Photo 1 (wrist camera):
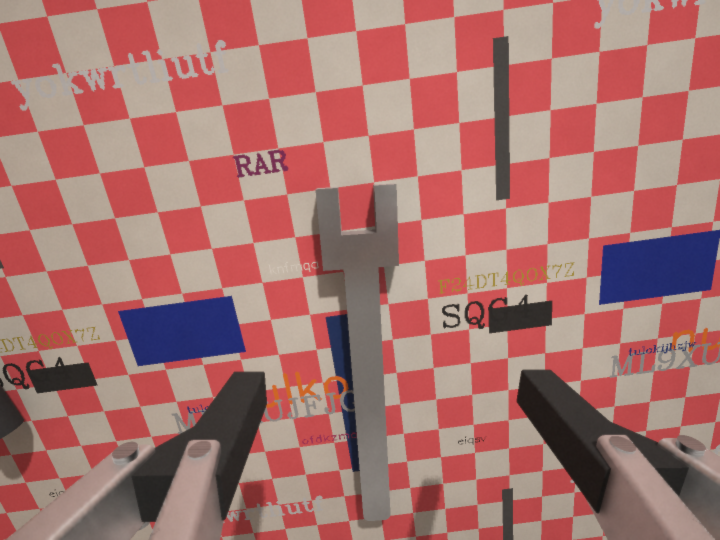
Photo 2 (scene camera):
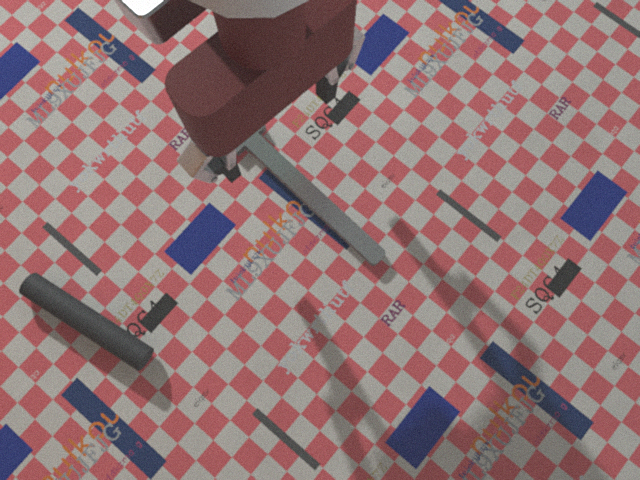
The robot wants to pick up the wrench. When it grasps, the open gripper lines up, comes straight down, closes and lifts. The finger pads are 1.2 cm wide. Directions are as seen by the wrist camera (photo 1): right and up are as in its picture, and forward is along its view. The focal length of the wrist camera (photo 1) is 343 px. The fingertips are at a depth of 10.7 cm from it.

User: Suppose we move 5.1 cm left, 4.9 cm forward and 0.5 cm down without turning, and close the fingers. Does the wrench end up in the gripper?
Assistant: No.
